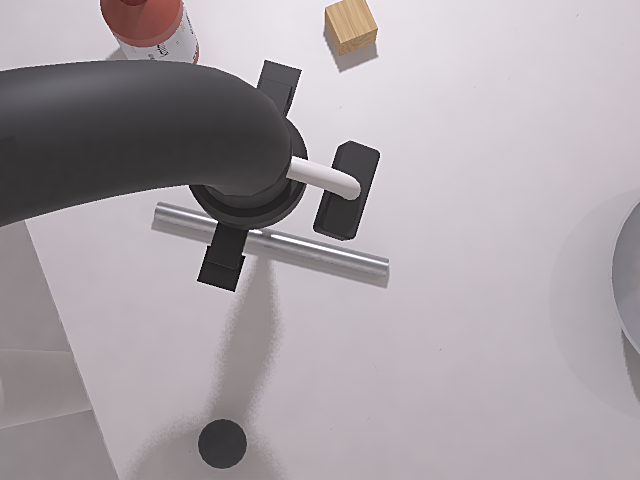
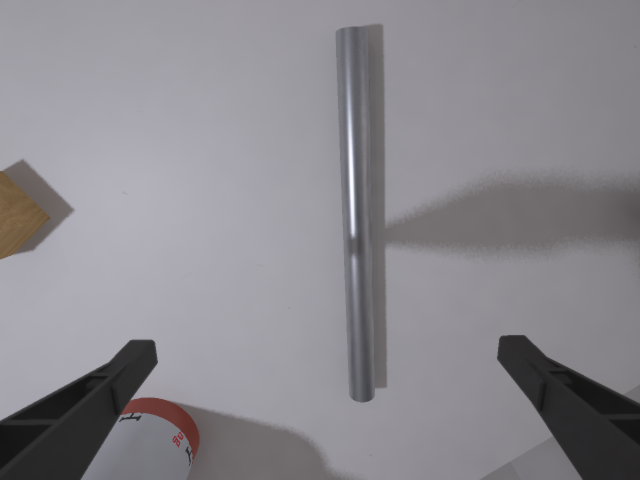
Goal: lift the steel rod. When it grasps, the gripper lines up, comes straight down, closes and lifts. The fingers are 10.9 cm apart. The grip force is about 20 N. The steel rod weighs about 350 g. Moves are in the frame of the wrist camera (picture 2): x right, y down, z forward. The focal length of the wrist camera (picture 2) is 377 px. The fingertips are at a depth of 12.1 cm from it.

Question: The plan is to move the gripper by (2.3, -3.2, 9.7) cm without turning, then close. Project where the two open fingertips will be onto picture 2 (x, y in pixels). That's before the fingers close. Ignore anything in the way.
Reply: (268, 247) and (457, 244)

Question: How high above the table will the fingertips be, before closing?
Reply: 0.7 cm

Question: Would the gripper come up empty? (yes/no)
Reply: no

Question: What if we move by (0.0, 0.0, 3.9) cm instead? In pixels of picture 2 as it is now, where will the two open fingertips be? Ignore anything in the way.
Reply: (197, 324) and (453, 321)

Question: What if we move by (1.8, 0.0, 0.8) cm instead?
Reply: (218, 345) and (539, 341)

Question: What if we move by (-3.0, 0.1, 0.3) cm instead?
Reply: (68, 351) and (399, 347)

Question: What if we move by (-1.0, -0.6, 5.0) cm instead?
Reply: (182, 305) and (422, 302)
